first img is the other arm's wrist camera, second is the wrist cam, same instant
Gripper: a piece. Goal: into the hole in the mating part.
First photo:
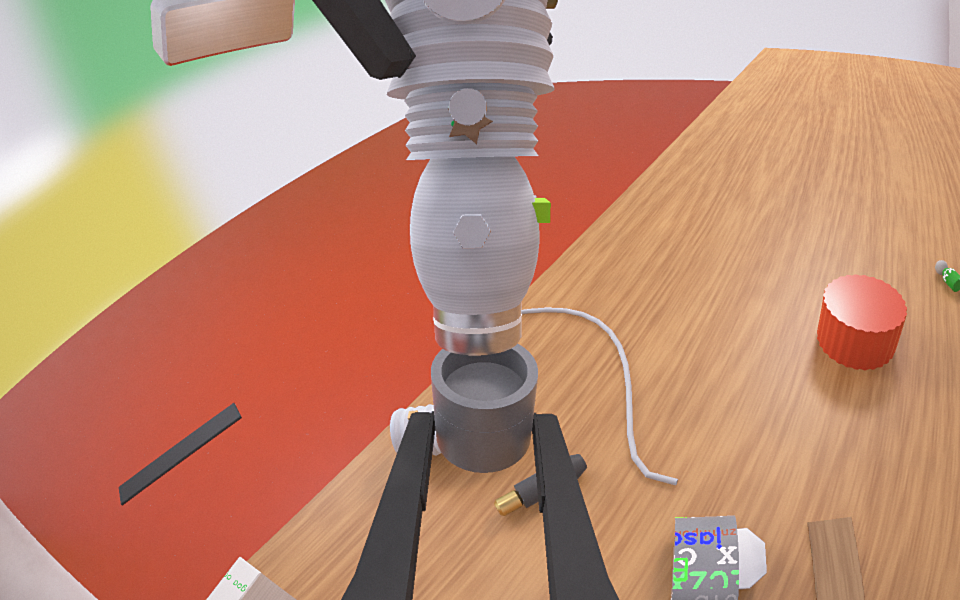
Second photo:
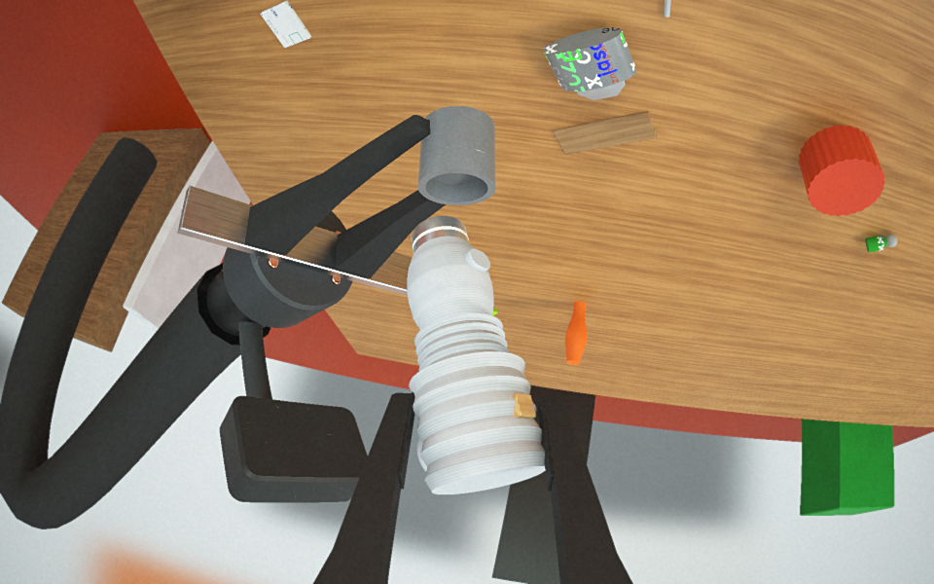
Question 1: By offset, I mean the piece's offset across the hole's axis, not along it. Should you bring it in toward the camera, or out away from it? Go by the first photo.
Out away from it

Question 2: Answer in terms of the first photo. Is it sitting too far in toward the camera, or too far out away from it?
Too far in toward the camera

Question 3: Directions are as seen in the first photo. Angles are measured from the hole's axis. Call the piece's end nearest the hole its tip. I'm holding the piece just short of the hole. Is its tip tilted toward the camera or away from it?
Toward the camera.

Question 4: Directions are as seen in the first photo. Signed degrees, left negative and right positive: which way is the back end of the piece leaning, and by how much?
-2°

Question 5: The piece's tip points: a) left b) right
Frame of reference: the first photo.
b

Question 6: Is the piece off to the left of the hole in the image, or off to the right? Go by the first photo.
It's off to the left.

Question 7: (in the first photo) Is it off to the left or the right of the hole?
left
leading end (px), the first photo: (478, 339)
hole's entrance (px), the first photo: (484, 369)
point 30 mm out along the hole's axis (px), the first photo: (486, 257)
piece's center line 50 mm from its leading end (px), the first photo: (470, 86)
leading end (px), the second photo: (438, 233)
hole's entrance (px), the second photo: (456, 188)
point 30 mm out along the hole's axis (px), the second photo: (454, 277)
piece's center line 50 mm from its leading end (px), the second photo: (468, 380)
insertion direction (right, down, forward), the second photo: [0.01, -0.96, 0.28]
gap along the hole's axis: 14.3 mm
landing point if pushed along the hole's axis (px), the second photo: (440, 193)
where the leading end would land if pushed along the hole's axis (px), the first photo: (478, 388)

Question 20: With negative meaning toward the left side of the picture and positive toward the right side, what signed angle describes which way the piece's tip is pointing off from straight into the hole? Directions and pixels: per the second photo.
-11°

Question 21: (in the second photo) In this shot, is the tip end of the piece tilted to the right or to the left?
It's tilted to the left.

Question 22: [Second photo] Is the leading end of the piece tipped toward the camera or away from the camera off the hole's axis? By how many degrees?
away, 16°

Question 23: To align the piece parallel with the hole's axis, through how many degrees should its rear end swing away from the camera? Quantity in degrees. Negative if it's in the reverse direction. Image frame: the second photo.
16
